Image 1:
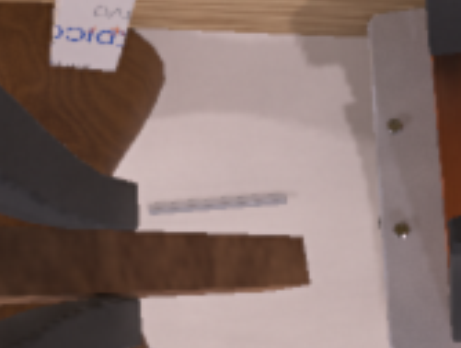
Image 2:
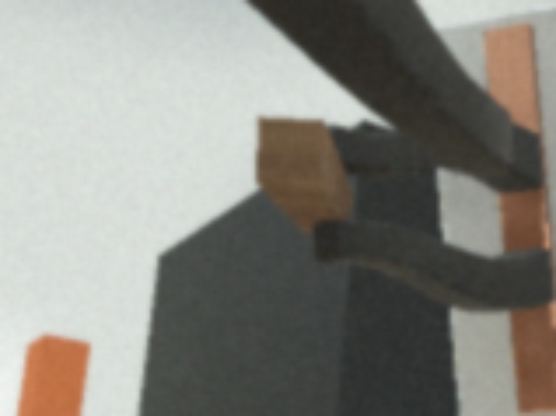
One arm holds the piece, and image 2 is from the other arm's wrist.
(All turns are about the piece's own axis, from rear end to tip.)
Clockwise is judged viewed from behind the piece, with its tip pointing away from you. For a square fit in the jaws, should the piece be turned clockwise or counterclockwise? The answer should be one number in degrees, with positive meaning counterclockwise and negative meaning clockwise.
-8
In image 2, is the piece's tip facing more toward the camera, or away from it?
Toward
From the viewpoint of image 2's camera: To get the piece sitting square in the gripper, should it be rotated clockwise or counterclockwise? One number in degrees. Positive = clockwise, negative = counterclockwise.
-8
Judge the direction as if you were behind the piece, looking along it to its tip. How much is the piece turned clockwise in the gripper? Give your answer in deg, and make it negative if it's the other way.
-8
